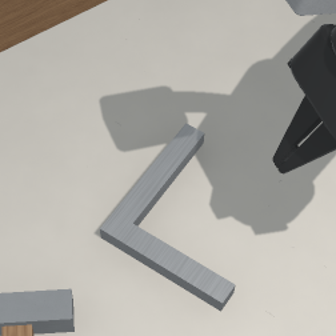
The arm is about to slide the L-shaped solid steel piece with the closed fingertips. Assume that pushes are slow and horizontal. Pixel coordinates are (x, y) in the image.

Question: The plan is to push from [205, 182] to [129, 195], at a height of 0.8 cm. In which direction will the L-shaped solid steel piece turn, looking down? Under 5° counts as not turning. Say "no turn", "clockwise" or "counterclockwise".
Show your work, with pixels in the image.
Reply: In the image, it goes mostly left.
The center of mass is at [163, 218].
The push's line passes above the center of mass.
Pushing left, above the center of mass, turns it counterclockwise.
Answer: counterclockwise
